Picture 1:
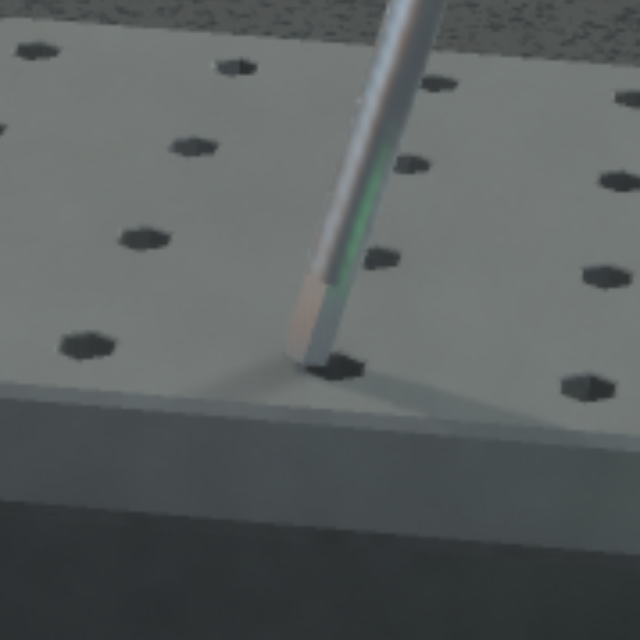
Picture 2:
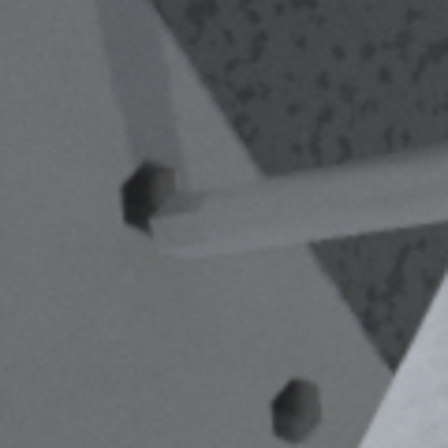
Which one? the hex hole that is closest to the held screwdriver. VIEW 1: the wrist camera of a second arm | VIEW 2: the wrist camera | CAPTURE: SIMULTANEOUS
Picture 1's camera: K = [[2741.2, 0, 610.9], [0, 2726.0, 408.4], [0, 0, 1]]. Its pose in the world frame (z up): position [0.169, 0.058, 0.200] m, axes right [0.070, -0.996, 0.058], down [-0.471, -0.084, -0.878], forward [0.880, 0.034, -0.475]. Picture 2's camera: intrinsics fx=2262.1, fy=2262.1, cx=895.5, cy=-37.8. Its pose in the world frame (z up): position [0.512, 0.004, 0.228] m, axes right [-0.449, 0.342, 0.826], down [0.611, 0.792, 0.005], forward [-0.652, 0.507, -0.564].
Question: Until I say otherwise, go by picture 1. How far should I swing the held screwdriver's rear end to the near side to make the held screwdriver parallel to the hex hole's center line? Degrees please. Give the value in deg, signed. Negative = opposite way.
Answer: 1

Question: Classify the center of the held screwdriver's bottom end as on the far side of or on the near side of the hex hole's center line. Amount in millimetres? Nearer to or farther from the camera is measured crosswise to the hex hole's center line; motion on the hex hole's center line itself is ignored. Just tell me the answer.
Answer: 1 mm to the far side

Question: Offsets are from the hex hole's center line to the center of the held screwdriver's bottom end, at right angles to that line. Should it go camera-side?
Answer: Yes.
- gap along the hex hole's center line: 1 mm
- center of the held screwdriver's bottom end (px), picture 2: (176, 228)
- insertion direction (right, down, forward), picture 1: [-0.06, 0.88, 0.47]
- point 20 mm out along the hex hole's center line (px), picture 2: (308, 213)
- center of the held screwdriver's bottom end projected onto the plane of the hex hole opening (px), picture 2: (171, 227)
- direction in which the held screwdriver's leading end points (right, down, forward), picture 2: [-0.68, 0.16, 0.72]
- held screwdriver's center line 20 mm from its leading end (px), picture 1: (357, 189)
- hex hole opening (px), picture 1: (336, 365)

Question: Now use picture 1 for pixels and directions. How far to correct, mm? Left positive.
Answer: -3 mm

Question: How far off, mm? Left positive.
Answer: 3 mm
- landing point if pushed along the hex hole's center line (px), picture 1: (304, 362)
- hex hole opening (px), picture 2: (152, 197)

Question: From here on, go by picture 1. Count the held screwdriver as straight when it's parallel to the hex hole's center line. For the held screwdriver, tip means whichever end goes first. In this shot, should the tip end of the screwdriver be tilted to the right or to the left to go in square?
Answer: It should be tilted to the right.

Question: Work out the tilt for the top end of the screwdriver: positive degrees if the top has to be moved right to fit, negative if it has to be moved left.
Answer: -16°
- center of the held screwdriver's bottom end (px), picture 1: (304, 356)
